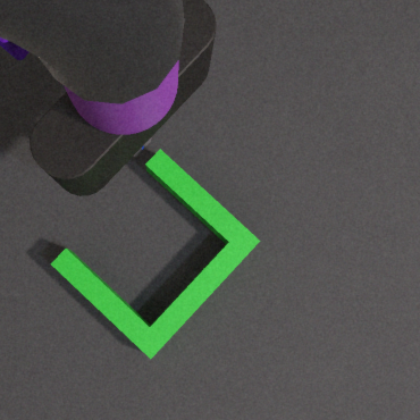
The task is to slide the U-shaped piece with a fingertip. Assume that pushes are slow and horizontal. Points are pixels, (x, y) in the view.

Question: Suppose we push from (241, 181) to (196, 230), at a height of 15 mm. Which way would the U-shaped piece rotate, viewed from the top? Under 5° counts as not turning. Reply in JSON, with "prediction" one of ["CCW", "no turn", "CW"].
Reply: {"prediction": "no turn"}
